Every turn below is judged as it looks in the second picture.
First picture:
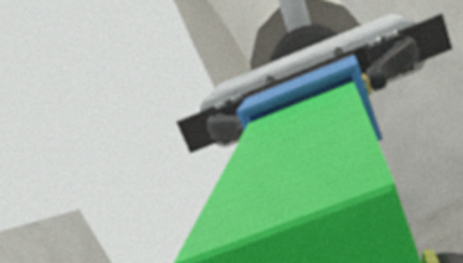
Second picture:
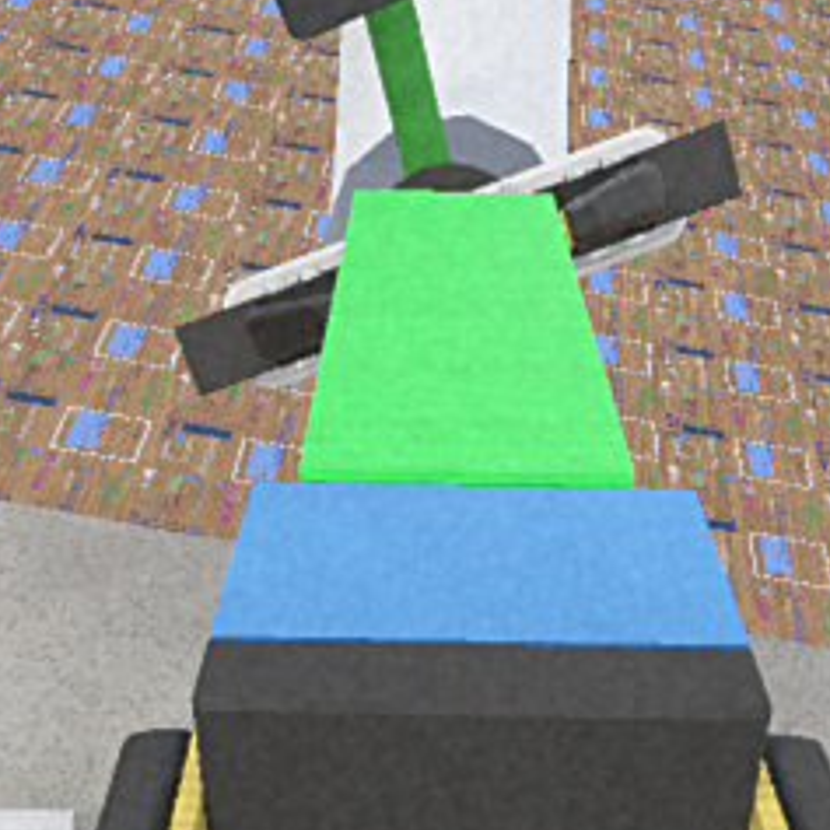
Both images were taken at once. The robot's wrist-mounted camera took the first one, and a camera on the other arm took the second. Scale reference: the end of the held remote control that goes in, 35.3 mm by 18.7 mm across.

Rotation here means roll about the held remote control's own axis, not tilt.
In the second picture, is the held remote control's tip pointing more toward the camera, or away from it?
Toward

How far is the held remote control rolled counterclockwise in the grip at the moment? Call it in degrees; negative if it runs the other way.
-20
